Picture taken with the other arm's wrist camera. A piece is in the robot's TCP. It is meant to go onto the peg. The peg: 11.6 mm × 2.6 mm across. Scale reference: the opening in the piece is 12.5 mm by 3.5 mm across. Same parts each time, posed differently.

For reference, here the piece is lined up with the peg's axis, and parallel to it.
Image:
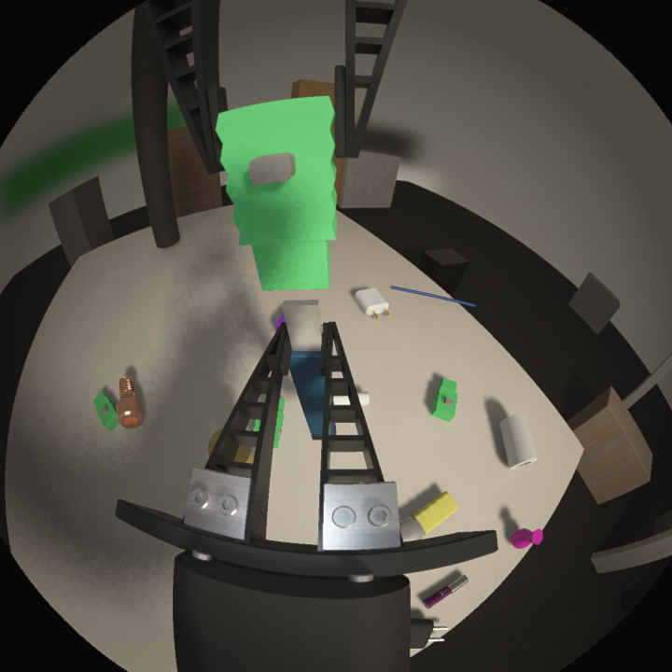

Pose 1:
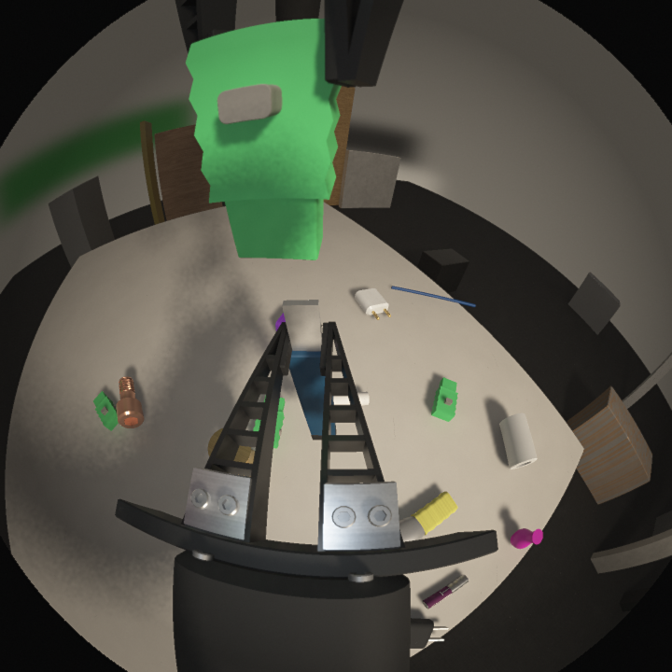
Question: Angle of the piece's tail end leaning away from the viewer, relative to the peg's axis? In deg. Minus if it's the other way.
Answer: -8
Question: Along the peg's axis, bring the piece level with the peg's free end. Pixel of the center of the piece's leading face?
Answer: (293, 315)

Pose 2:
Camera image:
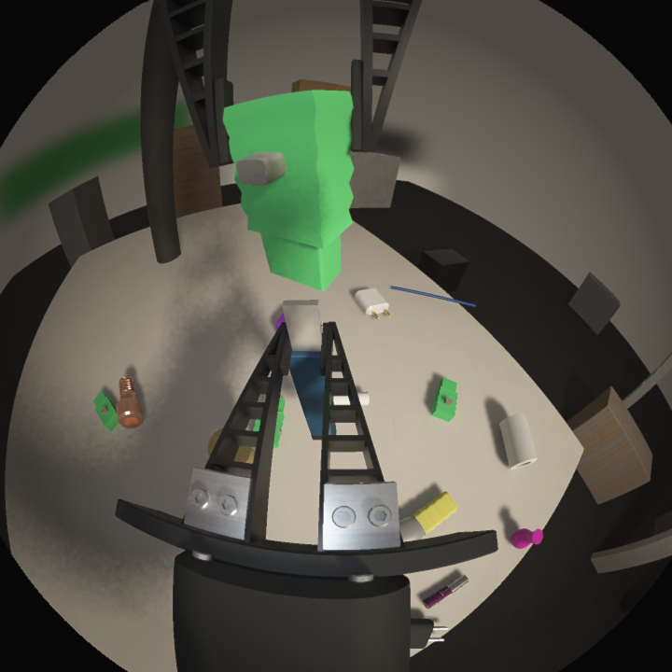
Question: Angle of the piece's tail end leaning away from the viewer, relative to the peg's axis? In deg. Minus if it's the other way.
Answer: -7
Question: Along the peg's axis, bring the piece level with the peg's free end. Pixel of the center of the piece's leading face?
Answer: (308, 298)

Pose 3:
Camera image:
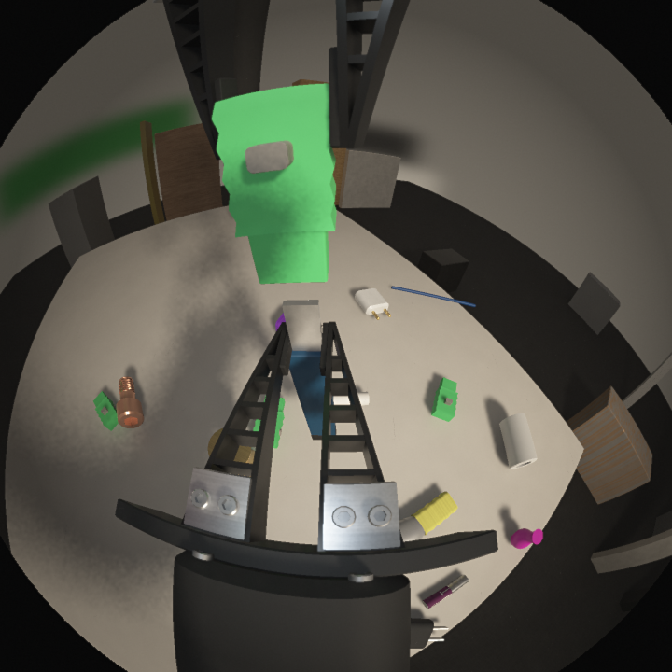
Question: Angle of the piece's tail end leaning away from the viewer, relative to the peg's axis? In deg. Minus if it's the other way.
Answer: -1
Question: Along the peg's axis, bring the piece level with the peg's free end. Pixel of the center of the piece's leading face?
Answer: (299, 303)

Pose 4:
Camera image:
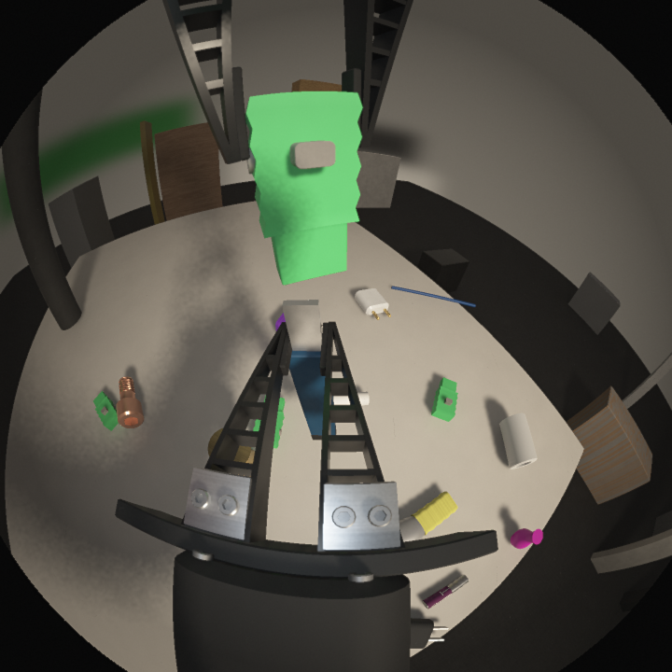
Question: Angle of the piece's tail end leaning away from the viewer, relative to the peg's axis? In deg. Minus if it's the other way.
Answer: 0
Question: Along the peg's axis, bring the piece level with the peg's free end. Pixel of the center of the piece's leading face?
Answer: (313, 297)

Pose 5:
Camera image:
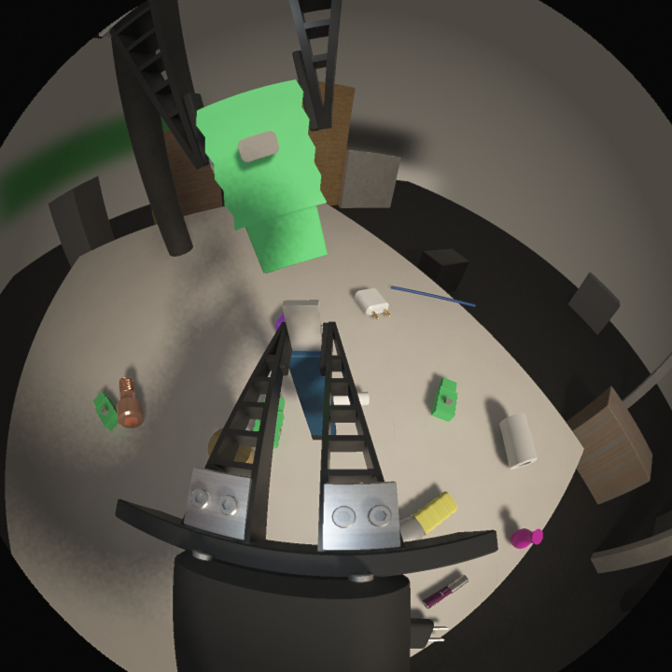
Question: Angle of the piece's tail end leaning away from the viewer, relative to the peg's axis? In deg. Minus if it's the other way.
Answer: 2
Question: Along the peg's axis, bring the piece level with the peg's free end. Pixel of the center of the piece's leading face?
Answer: (299, 292)

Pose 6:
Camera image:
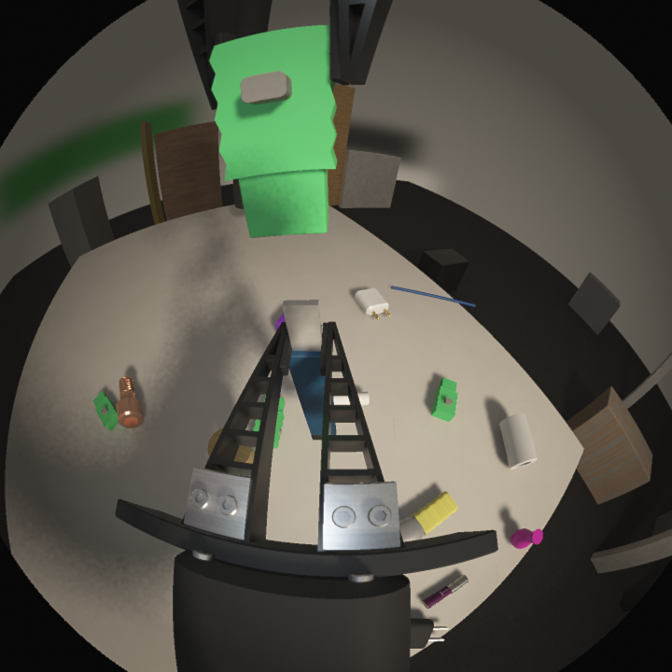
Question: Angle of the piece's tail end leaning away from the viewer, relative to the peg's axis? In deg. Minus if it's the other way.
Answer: 0
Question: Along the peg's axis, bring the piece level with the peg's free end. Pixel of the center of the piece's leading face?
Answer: (300, 302)

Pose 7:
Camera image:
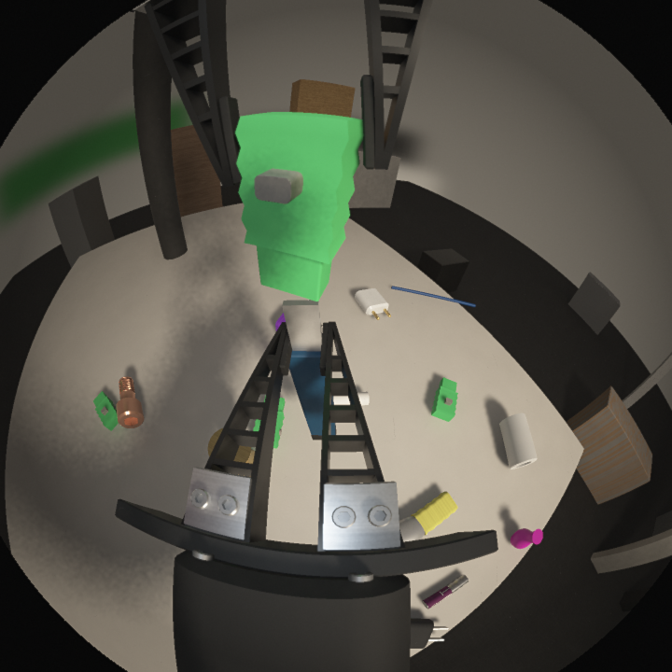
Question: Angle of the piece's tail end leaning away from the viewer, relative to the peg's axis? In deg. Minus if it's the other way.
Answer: -8
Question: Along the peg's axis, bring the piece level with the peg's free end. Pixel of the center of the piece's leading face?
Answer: (297, 298)
